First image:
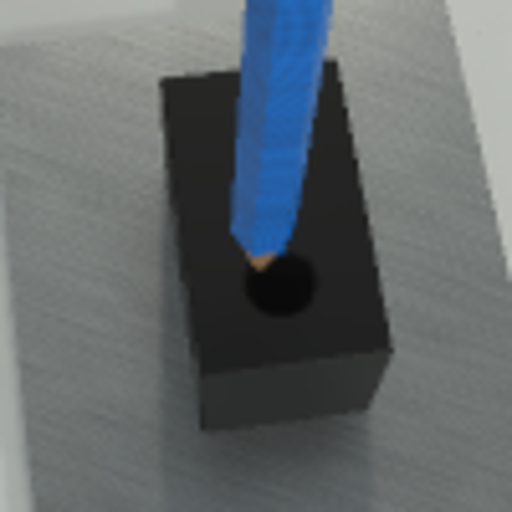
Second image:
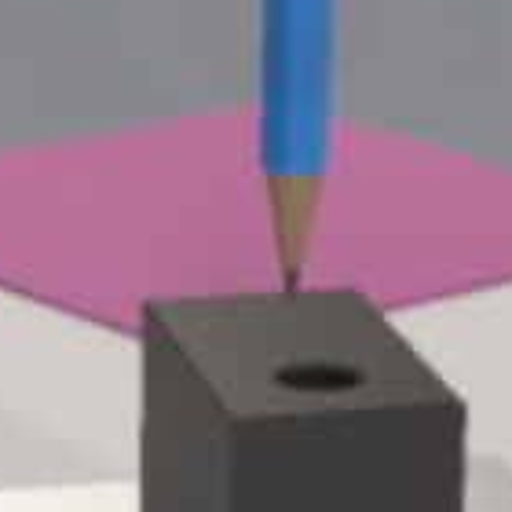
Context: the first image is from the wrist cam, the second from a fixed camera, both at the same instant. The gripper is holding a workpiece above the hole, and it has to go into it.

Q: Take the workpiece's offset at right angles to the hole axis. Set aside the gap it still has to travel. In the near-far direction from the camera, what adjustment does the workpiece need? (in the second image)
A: Move it farther from the camera.
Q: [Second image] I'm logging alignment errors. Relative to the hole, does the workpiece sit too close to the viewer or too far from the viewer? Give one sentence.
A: It sits too close to the viewer.
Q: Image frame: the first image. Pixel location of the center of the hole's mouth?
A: x=281, y=281
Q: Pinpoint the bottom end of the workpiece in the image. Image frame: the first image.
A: x=258, y=269
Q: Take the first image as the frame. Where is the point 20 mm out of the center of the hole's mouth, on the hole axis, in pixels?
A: x=287, y=236
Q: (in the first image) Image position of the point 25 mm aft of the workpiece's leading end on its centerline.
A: x=265, y=208
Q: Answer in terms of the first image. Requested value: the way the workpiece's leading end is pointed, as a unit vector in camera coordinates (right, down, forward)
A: [-0.01, 0.38, 0.93]
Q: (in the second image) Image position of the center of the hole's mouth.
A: x=318, y=377
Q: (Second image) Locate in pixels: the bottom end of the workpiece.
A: x=290, y=299
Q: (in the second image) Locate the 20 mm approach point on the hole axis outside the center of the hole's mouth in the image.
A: x=322, y=228
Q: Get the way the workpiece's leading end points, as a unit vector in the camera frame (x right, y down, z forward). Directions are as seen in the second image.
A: [-0.06, 0.96, 0.26]
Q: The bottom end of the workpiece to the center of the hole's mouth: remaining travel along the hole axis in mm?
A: 11.1 mm
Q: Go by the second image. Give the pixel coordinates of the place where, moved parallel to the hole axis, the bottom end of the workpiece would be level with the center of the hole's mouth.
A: x=289, y=382
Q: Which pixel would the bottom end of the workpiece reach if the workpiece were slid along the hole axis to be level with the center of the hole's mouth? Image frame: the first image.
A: x=255, y=293
